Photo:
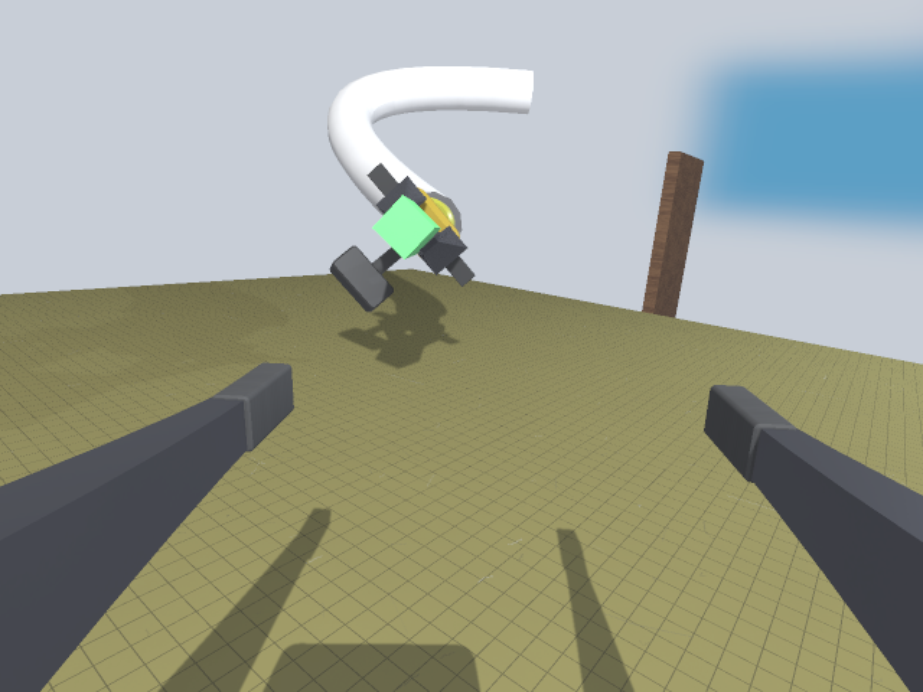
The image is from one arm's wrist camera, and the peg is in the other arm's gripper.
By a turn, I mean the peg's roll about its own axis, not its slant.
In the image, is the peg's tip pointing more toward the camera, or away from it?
toward

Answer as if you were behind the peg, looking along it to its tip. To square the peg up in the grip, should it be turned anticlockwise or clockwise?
anticlockwise

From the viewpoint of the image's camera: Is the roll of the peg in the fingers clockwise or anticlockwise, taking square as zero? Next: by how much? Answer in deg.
anticlockwise, 5°
